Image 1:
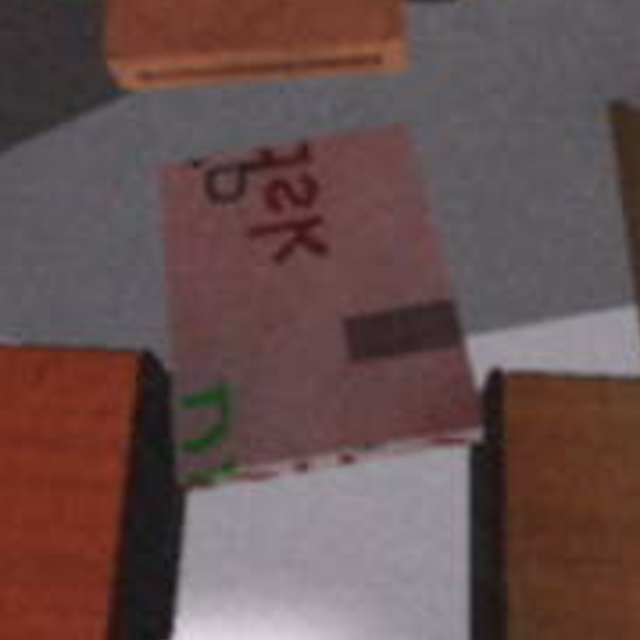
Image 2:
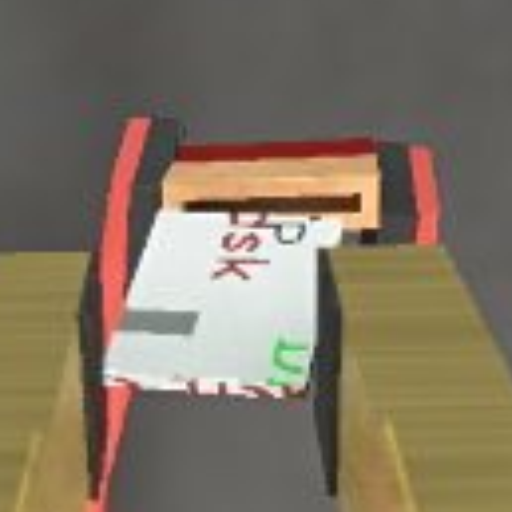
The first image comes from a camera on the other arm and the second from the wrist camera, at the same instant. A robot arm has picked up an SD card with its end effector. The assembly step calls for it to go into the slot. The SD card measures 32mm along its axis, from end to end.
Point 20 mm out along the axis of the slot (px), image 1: (263, 269)
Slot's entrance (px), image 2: (270, 206)
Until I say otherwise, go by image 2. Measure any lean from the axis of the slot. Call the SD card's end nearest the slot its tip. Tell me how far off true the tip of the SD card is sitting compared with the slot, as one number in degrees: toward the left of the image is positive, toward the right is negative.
-7°
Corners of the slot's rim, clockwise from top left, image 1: (135, 72), (381, 54), (382, 64), (141, 81)
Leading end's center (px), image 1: (284, 150)
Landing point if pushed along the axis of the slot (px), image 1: (282, 67)
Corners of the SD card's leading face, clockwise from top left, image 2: (159, 209), (341, 217), (342, 230), (161, 222)
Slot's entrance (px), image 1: (259, 68)
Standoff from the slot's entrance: 9 mm
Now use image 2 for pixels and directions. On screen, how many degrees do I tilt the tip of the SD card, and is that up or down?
23°, down
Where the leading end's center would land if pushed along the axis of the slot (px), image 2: (253, 205)
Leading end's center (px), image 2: (250, 220)
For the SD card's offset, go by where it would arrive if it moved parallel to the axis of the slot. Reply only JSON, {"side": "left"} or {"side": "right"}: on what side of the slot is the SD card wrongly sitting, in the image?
{"side": "left"}
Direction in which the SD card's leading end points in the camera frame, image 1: [-0.11, -0.70, 0.71]
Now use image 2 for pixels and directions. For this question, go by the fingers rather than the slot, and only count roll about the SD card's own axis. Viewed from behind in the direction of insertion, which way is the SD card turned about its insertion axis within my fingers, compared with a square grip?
Anticlockwise
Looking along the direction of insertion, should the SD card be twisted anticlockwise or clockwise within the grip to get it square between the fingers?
clockwise
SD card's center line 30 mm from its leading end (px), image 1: (329, 438)
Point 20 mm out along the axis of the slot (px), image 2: (263, 241)
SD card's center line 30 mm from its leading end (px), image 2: (205, 374)
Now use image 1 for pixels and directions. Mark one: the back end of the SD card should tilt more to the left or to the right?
left
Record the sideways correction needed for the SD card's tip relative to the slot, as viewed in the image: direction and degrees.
Right, 5°
